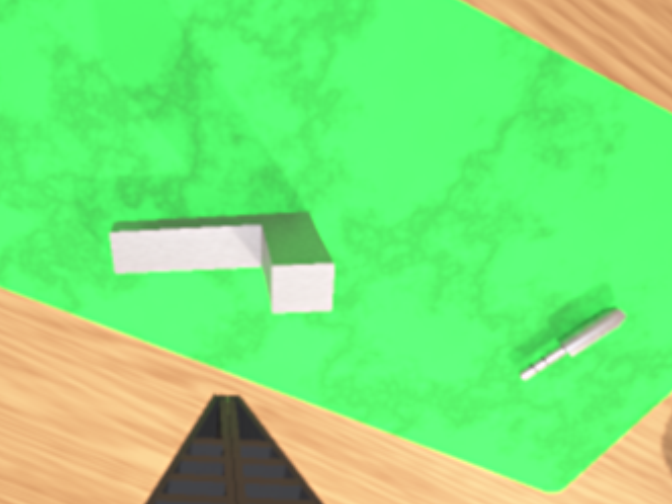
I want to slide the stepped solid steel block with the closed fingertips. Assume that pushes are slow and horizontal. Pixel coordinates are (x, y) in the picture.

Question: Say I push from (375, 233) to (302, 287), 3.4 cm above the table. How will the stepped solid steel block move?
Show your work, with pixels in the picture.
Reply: In the picture, it goes mostly left.
The center of mass is at (245, 251). Projected to the push's height, it's at (247, 263).
The push's line passes below the center of mass.
Pushing left, below the center of mass, turns it clockwise.
Answer: It slides, and turns clockwise by about 20° (seen from above).
